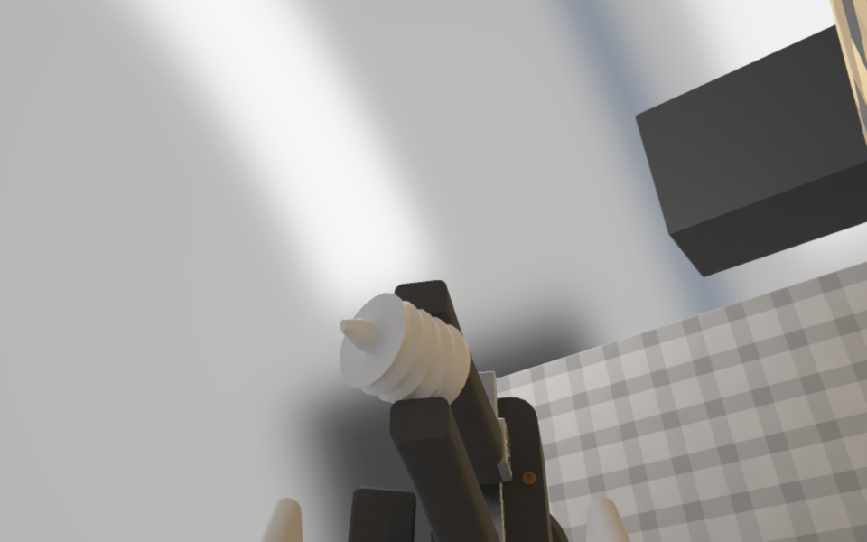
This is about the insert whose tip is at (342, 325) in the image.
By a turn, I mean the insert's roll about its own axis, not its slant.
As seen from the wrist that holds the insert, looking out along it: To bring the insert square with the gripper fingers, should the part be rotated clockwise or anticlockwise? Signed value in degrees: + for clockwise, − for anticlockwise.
-16.9
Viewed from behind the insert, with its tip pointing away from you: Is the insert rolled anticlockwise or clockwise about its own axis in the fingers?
Clockwise
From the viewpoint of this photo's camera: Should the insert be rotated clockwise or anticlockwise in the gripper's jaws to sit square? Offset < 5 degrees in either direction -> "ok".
Clockwise
